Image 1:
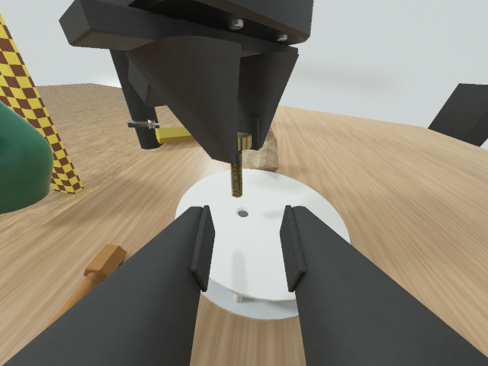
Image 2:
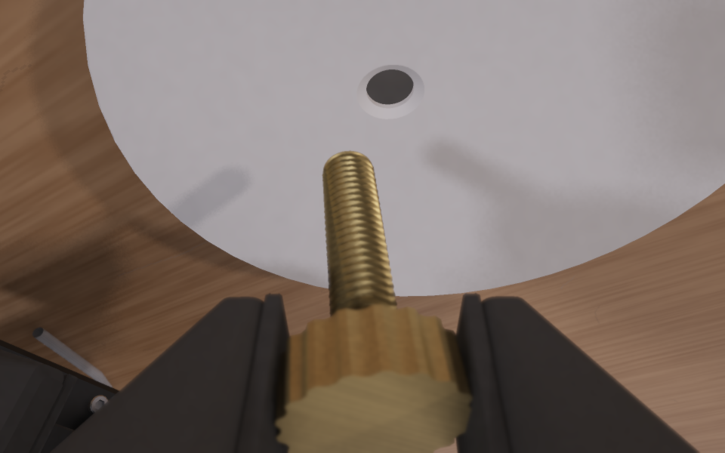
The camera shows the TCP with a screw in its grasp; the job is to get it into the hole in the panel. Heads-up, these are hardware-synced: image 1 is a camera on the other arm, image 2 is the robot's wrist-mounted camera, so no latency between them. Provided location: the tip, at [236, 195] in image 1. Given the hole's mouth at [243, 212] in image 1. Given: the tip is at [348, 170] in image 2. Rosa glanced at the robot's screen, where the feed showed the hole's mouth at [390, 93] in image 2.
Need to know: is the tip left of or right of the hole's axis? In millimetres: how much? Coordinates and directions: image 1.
Left, 6.4 mm

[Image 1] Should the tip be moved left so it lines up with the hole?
No

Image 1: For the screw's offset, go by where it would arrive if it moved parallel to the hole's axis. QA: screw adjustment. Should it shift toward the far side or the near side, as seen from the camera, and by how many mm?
Far side, 5.7 mm

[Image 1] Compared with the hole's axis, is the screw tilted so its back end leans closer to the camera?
No
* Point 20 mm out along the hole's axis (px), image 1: [246, 192]
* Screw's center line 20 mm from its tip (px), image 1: [236, 167]
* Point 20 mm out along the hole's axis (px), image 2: [401, 176]
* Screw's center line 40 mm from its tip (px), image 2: [375, 419]
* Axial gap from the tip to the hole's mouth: 20.4 mm
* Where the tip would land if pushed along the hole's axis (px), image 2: [344, 85]
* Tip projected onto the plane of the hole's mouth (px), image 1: [234, 216]

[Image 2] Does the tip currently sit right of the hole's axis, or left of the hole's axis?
Left
